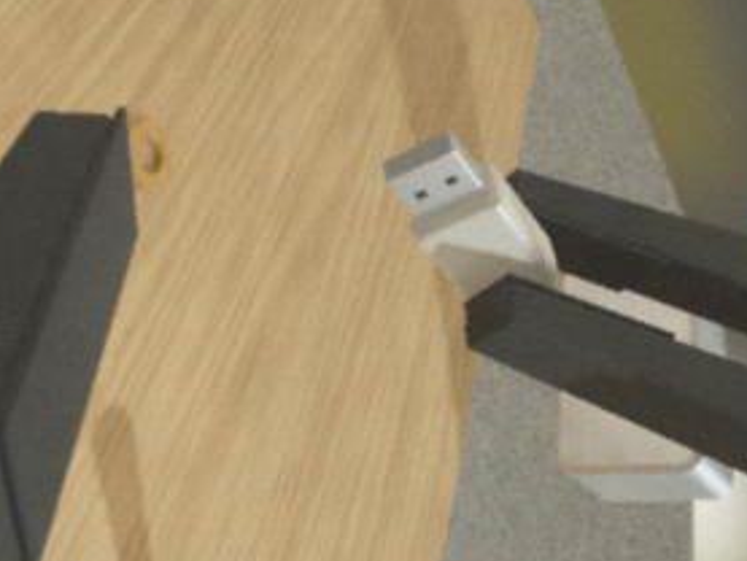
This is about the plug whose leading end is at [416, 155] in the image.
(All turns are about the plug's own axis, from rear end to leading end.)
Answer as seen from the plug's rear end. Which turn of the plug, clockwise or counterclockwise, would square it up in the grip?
counterclockwise
